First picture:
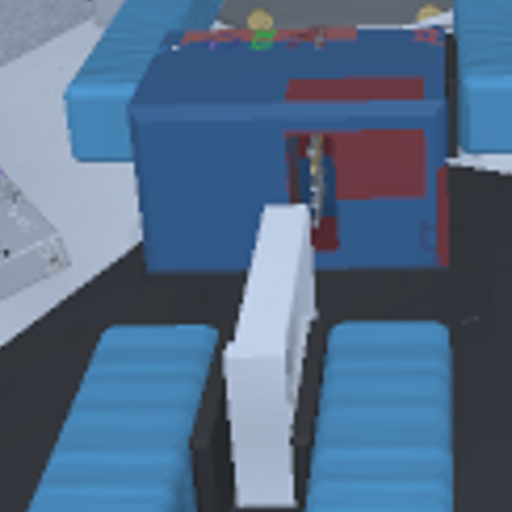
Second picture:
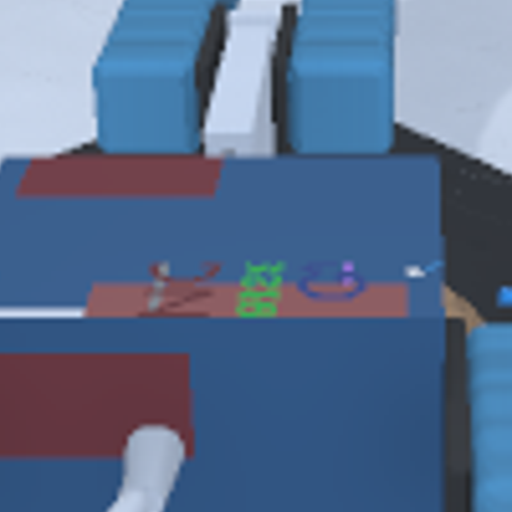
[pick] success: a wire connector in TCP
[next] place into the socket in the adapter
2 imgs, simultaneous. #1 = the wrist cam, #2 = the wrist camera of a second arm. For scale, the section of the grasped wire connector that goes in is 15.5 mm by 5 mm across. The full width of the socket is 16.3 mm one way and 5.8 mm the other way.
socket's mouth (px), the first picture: (312, 194)
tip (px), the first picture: (291, 263)
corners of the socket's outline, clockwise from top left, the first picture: (285, 136), (332, 135), (339, 250), (293, 251)
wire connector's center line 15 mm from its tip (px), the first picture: (277, 341)
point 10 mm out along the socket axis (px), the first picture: (305, 235)
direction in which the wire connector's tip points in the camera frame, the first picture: [0.00, -0.37, 0.93]
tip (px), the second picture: (231, 199)
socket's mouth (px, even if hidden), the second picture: (199, 262)
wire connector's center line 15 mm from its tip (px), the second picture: (244, 132)
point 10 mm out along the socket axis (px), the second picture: (212, 208)
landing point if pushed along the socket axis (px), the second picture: (214, 274)
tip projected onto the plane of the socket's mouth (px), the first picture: (302, 203)
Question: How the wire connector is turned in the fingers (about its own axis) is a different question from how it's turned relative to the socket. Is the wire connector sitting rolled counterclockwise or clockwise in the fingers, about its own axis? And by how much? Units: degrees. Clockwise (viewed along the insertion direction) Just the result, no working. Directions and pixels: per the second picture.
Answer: 0°
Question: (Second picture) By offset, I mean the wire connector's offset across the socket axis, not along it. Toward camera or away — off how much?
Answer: 1 mm away from the camera.
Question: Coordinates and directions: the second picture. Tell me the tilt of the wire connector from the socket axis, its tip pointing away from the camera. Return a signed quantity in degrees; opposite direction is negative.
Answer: 0
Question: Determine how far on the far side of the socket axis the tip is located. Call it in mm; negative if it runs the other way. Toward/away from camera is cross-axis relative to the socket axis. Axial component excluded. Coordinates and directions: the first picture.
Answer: +1
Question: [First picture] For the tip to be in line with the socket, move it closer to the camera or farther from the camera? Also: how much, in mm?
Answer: 1 mm closer
